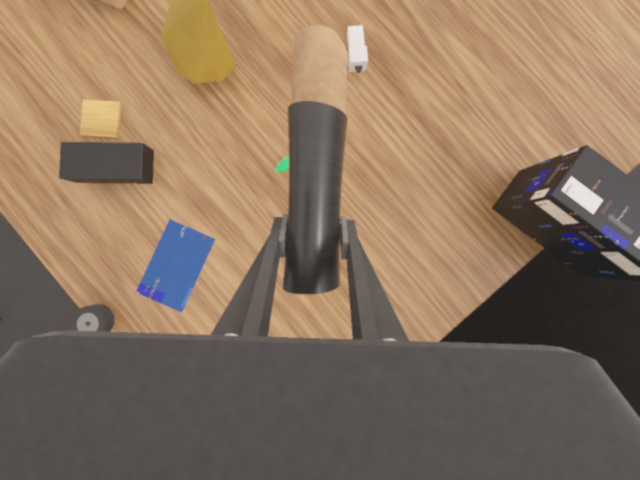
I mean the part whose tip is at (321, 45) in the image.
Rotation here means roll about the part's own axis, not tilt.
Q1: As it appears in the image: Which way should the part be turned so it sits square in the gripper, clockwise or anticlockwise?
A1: clockwise
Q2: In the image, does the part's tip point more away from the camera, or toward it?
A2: away
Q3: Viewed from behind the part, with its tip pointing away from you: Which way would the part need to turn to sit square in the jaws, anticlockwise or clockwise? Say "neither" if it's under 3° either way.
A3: clockwise
